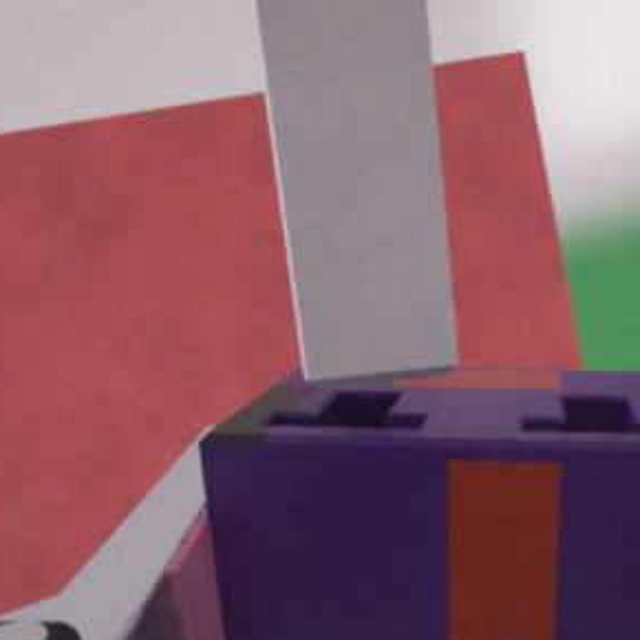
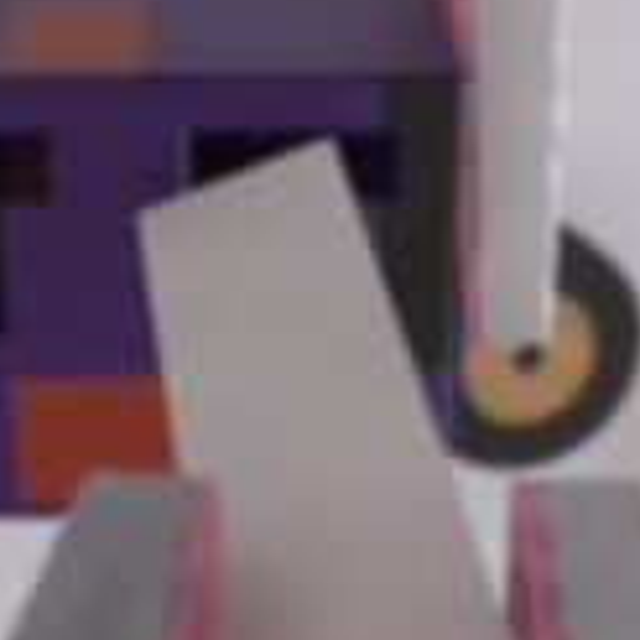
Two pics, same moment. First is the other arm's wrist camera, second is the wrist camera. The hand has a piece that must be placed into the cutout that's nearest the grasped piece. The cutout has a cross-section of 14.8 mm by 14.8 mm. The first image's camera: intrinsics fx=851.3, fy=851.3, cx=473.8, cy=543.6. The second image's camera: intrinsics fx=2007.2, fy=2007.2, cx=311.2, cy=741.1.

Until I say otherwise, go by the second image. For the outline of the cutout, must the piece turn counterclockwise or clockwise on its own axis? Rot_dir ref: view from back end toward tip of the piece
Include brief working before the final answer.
Across its tip, its midline runs from [187, 289] to [347, 227]
Matched to the cutout, that would run from [181, 262] to [352, 254]
So it's rolled about 20° counterclockwise
=> Clockwise
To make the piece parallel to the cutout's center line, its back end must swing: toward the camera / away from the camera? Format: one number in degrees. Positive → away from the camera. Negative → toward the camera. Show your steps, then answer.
If it were straight, the piece would be seen about 20° from end-on
It's seen about 26° from end-on
Its back end leans 26 - 20 = 6° away from the camera, so its tip points toward the camera
=> -6
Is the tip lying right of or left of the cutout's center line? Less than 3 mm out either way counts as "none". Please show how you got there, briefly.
Tip at [267, 258], cutout at [294, 238]
Gap along the axis ≈ 3.0 mm
Pushed straight in, it lands at [266, 243]
Its miss has a component of 28.5 px left
Scale that way ≈ 14.1 px/mm
Offset = 28.5 / 14.1 = 2.0 mm
=> none
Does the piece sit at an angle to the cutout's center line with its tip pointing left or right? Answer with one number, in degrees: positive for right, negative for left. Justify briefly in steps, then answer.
Tip at [267, 258]
30 mm back along its center line: [328, 485]
If it were straight, that would be at [279, 444]
The difference has a component of 44.5 px right
At about 17.31 px/mm, that's 44.5 / 17.31 = 2.6 mm
Its back end leans asin(2.6 / 30) = 5° that way, so its tip points left
=> -5
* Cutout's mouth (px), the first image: [354, 407]
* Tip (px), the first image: [374, 377]
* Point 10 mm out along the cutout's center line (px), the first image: [349, 304]
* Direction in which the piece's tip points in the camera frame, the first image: [0.08, 0.95, 0.28]
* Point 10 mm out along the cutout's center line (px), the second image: [299, 290]
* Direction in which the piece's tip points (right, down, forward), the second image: [-0.14, -0.63, 0.77]
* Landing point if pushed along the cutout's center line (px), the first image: [375, 407]
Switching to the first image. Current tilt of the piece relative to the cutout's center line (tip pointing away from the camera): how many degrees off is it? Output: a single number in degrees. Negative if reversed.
-6
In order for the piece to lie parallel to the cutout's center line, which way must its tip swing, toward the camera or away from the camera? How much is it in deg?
Away, 6 degrees
